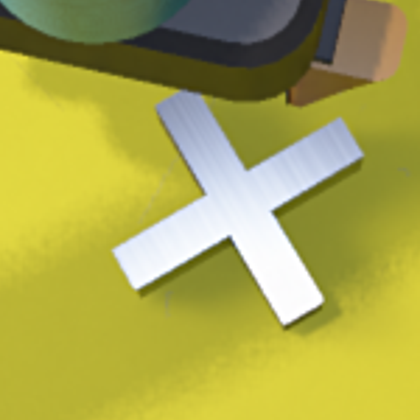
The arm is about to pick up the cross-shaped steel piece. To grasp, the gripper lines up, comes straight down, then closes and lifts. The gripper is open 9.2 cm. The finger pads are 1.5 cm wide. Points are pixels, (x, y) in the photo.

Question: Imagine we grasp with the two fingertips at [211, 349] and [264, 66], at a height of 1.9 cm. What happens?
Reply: It's held firmly, and lifts cleanly.
